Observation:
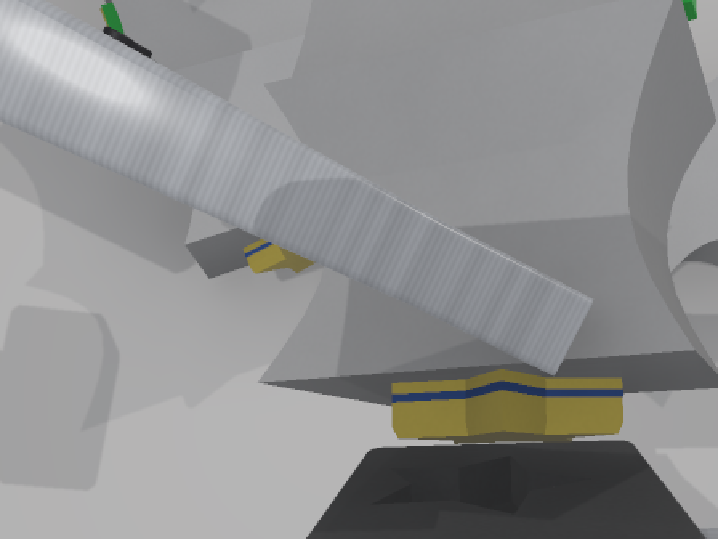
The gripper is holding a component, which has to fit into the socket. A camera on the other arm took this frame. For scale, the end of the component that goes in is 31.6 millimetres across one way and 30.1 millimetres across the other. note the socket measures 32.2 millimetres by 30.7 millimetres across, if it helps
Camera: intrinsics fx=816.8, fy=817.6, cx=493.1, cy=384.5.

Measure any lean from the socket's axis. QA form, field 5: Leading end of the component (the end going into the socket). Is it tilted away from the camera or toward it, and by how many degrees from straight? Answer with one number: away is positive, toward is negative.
-15°

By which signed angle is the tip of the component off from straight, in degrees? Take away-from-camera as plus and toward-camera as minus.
-15°

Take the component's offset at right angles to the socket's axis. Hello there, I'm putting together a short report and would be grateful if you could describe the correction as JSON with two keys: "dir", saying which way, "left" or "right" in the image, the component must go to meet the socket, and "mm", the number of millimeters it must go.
{"dir": "left", "mm": 4.9}

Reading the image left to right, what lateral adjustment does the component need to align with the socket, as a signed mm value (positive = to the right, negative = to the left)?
-4.9 mm

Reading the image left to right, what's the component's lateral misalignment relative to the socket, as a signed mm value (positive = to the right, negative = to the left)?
+4.9 mm
